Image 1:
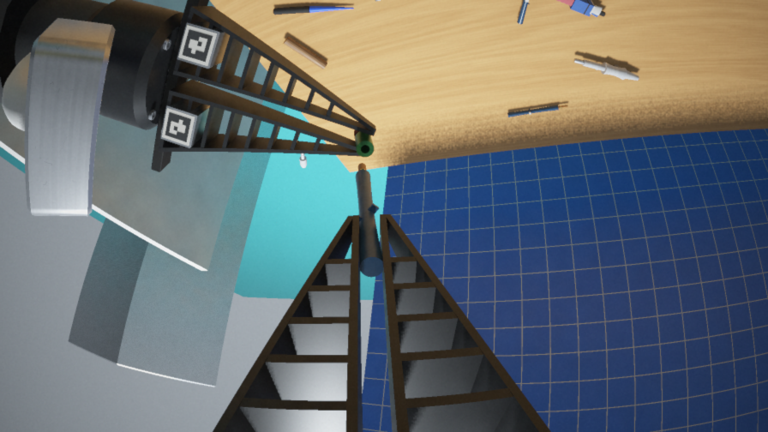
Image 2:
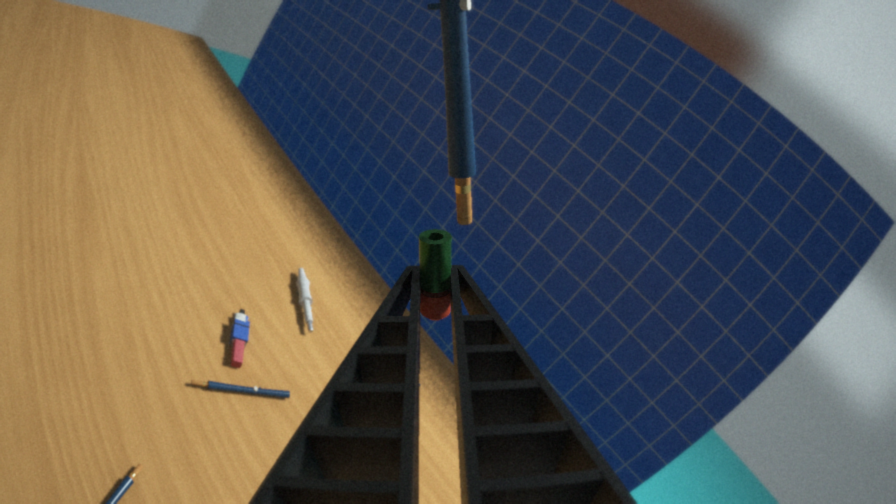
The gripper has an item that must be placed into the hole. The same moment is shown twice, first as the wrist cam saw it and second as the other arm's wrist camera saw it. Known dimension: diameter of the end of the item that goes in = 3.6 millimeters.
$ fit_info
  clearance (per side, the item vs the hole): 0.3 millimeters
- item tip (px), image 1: (361, 166)
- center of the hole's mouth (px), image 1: (365, 149)
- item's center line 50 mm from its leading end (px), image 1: (366, 215)
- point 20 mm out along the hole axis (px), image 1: (369, 167)
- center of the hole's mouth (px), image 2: (435, 236)
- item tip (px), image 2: (464, 221)
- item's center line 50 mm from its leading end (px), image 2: (452, 8)
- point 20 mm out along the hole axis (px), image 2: (435, 157)
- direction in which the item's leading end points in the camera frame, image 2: [0.06, 0.83, 0.55]
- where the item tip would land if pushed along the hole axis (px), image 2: (464, 234)
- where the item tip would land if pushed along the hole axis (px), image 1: (361, 163)
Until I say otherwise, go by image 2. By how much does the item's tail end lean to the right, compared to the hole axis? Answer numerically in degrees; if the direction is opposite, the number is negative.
-4.2
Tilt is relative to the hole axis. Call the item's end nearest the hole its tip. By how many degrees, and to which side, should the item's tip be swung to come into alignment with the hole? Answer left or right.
4.2 degrees, left
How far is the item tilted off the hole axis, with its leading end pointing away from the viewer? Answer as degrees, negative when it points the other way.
4.4
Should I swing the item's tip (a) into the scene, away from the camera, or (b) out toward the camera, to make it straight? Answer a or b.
b
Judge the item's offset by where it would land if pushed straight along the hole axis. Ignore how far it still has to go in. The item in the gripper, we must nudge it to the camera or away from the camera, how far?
To the camera, 1 mm.
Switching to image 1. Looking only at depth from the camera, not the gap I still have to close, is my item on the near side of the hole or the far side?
It's on the far side.
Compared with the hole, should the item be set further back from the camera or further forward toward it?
Further forward
